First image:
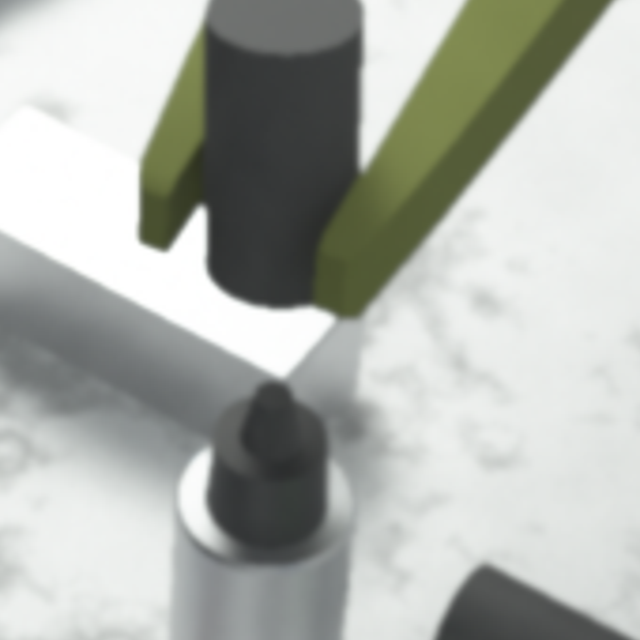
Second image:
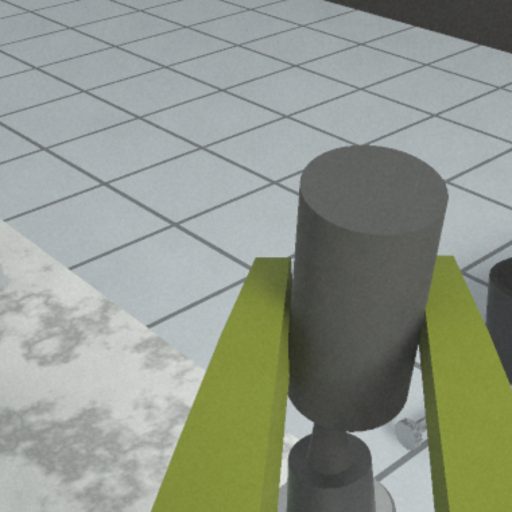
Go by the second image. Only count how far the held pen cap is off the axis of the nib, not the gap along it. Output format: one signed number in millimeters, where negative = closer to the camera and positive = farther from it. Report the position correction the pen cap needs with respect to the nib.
6
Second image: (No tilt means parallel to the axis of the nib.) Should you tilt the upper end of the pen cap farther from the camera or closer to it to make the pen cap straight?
farther
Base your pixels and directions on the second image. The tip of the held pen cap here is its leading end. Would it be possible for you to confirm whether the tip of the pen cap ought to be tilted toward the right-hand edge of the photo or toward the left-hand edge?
It ought to be tilted toward the right-hand edge.
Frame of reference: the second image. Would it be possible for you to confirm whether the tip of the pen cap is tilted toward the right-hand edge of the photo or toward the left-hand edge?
It is tilted toward the left-hand edge.
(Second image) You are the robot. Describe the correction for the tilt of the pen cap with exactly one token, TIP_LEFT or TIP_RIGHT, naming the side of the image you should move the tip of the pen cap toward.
TIP_RIGHT
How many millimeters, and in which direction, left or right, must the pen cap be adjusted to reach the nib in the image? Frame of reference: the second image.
3 mm, left
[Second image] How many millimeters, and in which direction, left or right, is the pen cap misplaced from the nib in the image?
3 mm, right
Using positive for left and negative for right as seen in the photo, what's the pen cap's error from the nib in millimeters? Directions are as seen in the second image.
-3 mm
